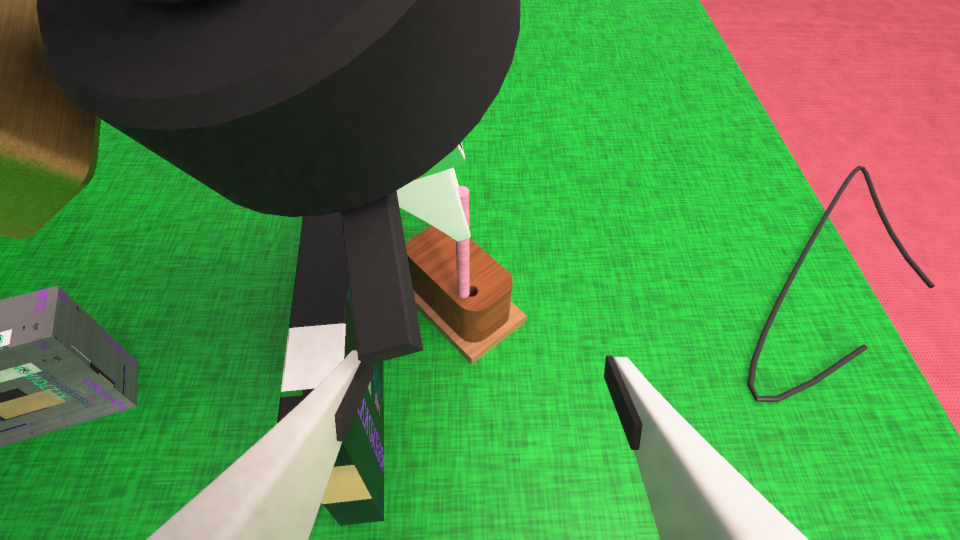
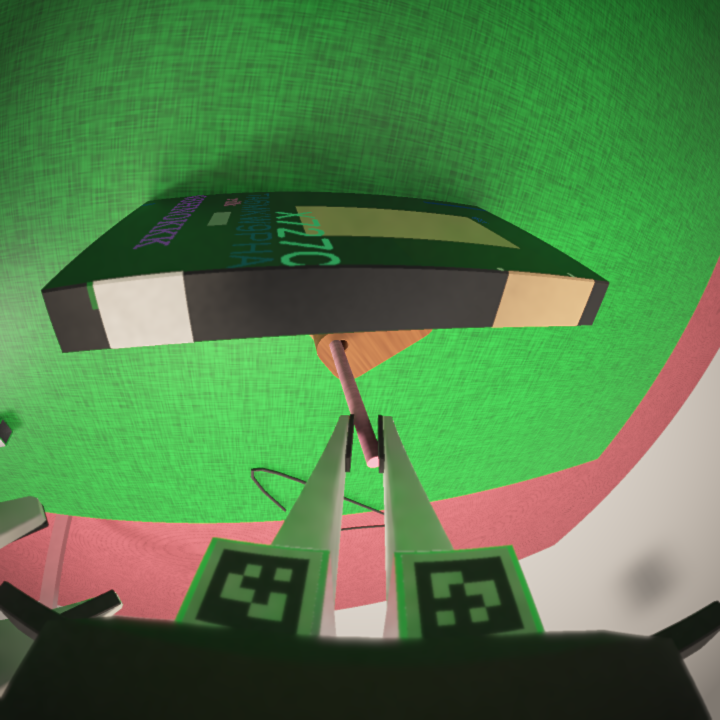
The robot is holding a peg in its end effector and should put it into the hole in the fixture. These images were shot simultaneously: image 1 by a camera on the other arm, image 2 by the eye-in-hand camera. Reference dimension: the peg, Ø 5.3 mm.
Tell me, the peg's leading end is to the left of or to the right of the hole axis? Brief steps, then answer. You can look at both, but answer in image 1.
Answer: Tip at [463, 293], hole at [471, 290]
Gap along the axis ≈ 4.1 mm
Pushed straight in, it lands at [463, 298]
Its miss has a component of 7.5 px to the left
Scale that way ≈ 2.23 px/mm
Offset = 7.5 / 2.23 = 3.4 mm
Final answer: Left

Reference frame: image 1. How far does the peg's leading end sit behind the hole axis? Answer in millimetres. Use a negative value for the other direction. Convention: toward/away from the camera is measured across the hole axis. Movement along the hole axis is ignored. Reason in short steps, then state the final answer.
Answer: Image 1: tip at [463, 293], hole at [471, 290]
Image 2: tip at [335, 345], hole at [342, 346]
Let g be the gap along the axis, d the offset away from image 1's camera, and s the offset to the right in image 1
s ≈ -3.4 mm
In image 1 it looks -1.1 mm out along the axis: 0.58 g + 0.81 d + 0.01 s = -1.1
In image 2 it looks -2.4 mm across the axis (right is positive): 0.9 d - 0.43 s = -2.4
Solving: g = 4.2 mm, d = -4.3 mm
Final answer: -4.3

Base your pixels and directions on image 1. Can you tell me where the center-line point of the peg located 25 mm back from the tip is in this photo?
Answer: [462, 257]

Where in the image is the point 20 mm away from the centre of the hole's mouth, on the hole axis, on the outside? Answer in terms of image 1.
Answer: [471, 262]

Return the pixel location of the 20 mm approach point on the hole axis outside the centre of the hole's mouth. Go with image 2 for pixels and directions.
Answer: [352, 375]

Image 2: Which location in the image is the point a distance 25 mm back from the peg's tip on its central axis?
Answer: [348, 383]

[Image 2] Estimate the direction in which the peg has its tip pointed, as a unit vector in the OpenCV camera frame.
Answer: [-0.24, -0.59, 0.77]

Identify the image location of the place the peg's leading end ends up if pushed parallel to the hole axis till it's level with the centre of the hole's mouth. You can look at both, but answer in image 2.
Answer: [333, 339]
